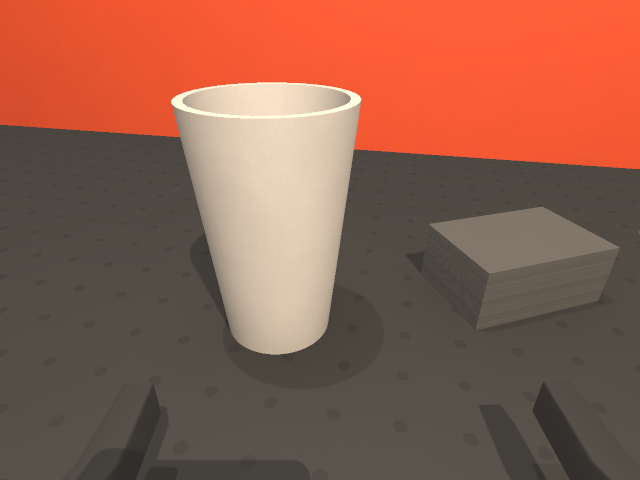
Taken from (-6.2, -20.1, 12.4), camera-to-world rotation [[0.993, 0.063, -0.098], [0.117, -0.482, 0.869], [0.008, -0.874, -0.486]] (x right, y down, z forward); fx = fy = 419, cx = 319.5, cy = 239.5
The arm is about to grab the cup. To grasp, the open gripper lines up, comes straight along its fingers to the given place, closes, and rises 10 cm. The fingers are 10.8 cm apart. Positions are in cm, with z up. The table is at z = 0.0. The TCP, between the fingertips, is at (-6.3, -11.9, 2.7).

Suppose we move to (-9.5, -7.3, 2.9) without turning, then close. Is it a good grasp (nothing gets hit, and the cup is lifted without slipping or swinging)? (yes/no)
no

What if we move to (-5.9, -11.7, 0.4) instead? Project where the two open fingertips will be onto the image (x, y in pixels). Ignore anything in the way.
(185, 448) and (529, 445)

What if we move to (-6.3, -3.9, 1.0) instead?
(241, 285) and (471, 285)
